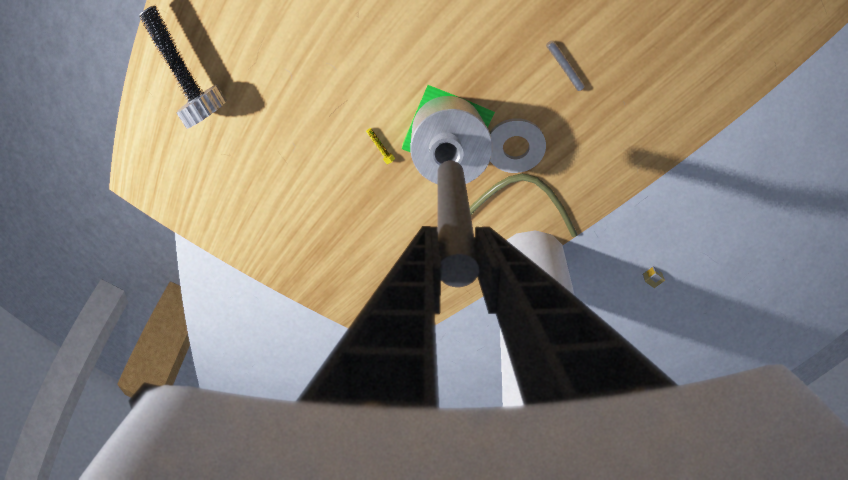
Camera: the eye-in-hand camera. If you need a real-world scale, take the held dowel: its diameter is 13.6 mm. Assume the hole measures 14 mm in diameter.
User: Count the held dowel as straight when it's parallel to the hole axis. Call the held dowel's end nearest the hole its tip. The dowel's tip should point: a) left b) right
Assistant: a

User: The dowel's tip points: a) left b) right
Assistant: b

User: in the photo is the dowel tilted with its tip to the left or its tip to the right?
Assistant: right
